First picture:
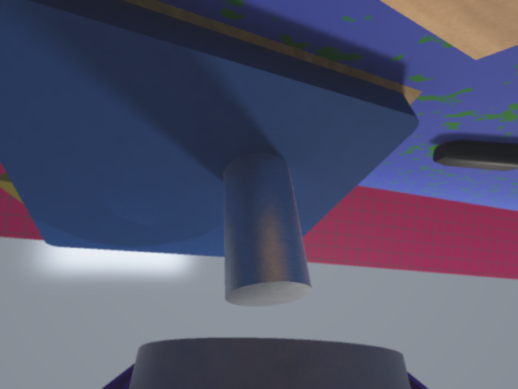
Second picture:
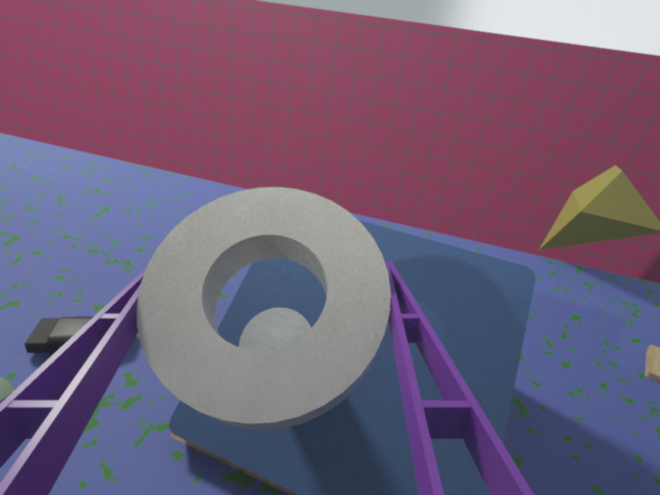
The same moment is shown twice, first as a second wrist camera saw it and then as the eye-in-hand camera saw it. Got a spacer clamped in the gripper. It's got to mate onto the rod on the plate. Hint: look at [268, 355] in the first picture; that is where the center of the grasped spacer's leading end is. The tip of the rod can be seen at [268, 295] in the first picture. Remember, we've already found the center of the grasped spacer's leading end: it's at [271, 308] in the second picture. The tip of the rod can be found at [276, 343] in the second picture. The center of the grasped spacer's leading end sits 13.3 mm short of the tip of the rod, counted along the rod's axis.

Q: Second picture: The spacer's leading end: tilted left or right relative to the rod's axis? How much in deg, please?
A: 6 degrees left
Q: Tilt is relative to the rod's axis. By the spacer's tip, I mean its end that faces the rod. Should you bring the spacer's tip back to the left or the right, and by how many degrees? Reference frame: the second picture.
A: The right, 6°
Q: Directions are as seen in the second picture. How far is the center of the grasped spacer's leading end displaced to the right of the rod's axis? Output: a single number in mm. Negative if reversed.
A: 1.3
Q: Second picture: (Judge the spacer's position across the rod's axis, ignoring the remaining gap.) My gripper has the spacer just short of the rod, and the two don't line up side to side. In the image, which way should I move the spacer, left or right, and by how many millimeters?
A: Left, 1.3 mm
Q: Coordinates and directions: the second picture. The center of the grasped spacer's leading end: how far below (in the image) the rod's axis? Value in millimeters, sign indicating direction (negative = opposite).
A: -6.4
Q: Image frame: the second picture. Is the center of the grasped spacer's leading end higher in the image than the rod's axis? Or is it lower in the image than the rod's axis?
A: higher
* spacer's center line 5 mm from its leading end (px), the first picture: [268, 378]
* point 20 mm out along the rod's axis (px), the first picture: [277, 385]
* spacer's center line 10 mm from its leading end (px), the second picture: [267, 294]
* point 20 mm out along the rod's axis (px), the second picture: [259, 322]
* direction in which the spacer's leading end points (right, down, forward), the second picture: [0.00, 0.48, 0.88]
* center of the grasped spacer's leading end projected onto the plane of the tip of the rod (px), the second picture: [281, 323]
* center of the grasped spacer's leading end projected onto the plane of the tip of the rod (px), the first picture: [264, 301]
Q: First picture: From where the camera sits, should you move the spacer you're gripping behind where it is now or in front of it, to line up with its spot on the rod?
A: In front
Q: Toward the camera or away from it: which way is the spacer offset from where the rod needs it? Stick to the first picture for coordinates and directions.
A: Away
